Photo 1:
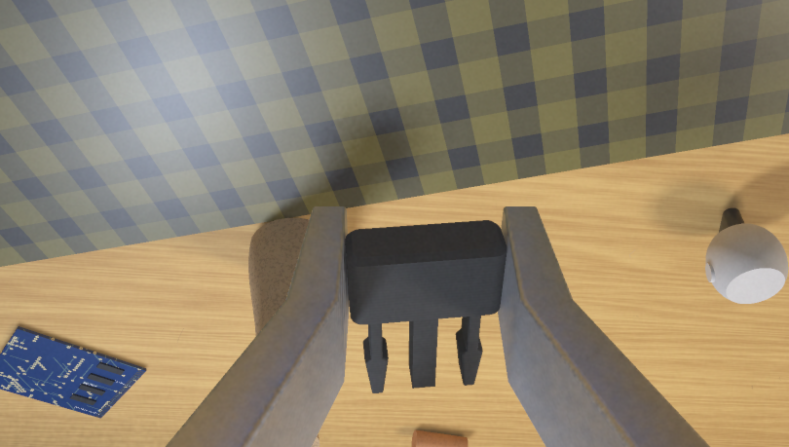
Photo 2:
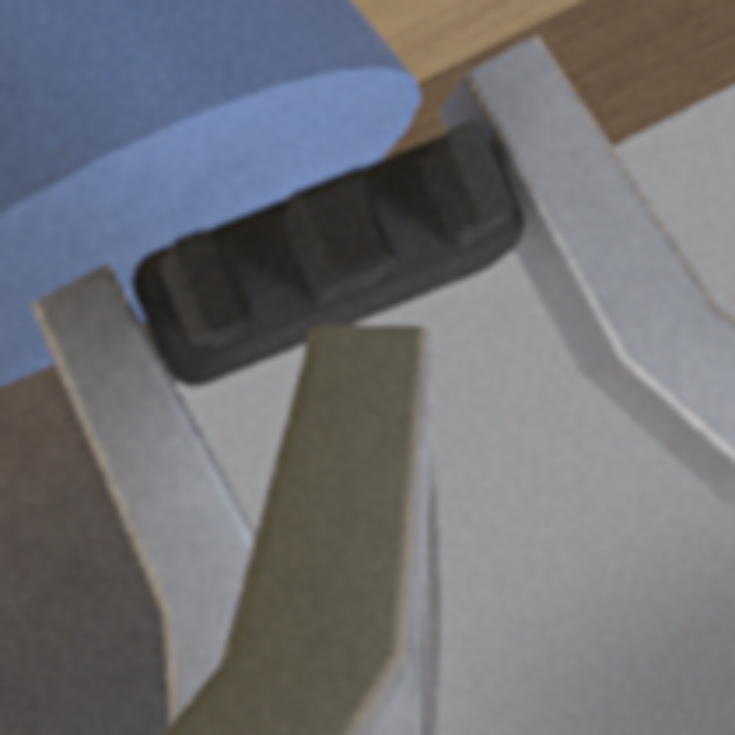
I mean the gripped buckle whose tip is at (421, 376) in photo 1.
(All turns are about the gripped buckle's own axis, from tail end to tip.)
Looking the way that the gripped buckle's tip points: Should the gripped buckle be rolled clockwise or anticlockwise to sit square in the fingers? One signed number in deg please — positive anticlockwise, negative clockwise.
-6.0
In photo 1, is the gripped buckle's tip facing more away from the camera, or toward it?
away
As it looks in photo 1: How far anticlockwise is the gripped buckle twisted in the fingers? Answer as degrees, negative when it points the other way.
6.0
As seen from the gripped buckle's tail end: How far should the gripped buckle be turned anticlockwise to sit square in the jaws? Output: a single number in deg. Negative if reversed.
-6.0
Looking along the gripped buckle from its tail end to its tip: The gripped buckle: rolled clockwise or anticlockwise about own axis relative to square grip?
anticlockwise
